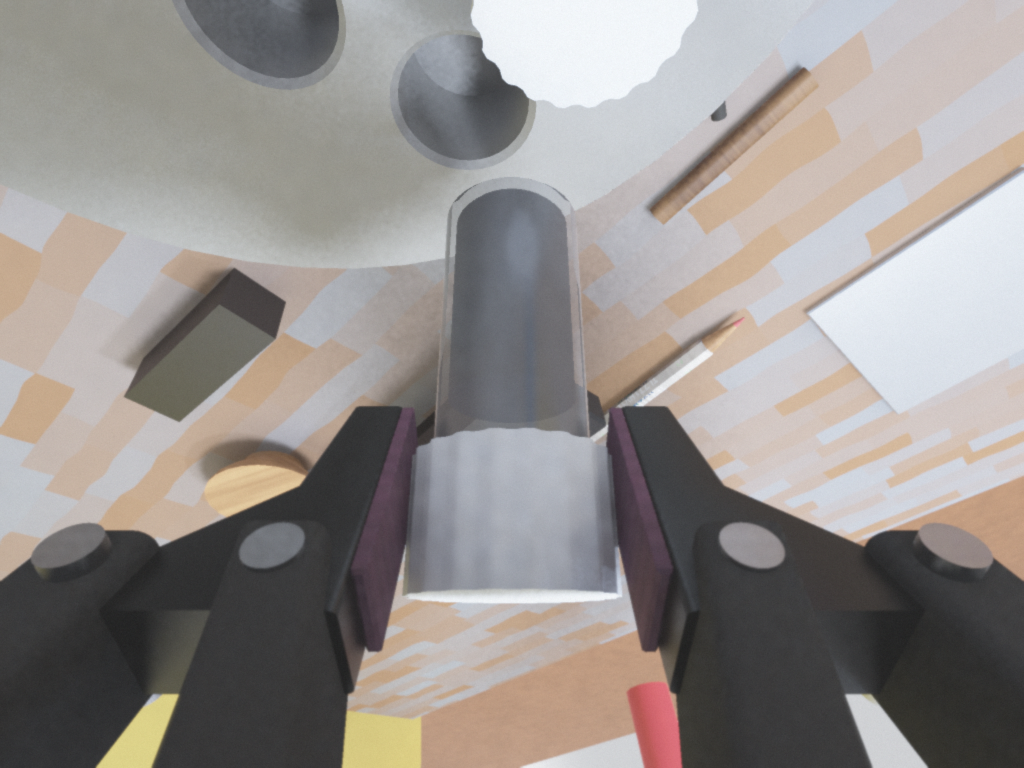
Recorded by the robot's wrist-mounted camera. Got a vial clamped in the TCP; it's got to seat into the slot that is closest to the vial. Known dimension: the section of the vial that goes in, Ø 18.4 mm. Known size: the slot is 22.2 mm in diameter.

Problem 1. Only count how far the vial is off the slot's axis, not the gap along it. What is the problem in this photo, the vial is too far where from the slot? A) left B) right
B

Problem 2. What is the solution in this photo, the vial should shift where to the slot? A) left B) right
A

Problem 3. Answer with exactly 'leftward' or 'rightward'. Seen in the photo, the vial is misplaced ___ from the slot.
rightward

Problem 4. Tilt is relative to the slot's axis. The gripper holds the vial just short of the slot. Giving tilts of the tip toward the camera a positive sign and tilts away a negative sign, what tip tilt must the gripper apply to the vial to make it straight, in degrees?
-8°

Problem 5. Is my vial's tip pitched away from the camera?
No.

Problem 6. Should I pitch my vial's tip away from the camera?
Yes.
